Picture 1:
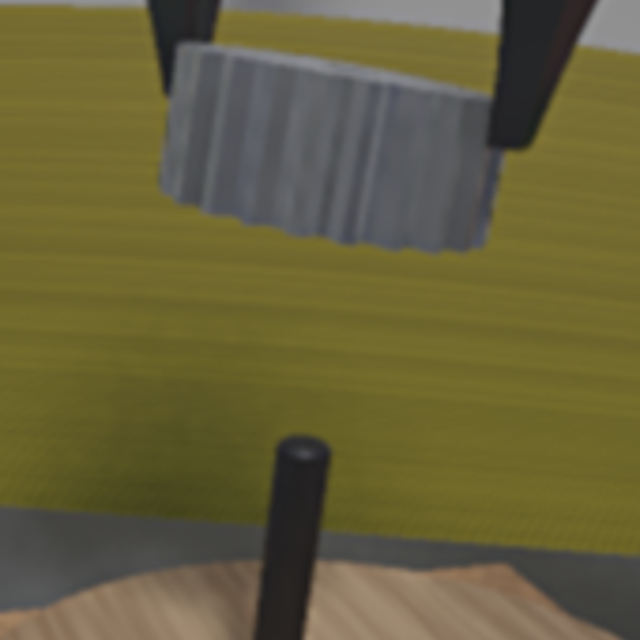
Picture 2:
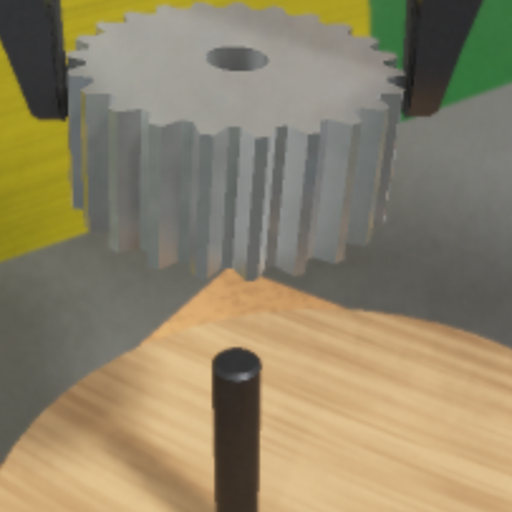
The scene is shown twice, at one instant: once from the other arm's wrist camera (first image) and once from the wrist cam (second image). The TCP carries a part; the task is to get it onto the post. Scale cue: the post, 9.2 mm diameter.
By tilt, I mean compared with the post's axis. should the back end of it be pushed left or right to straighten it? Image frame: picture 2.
left

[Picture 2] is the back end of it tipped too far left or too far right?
right

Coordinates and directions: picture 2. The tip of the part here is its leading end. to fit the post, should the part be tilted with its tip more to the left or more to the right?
right

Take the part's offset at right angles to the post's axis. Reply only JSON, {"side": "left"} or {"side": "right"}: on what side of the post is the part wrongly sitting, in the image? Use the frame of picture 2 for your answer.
{"side": "left"}

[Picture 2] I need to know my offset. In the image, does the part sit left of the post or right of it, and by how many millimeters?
Left of it, 1.2 mm

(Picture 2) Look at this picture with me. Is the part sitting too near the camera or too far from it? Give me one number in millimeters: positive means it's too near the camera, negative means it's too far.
+2.0 mm

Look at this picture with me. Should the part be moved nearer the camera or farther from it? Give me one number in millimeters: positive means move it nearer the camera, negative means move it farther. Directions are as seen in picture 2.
-2.0 mm
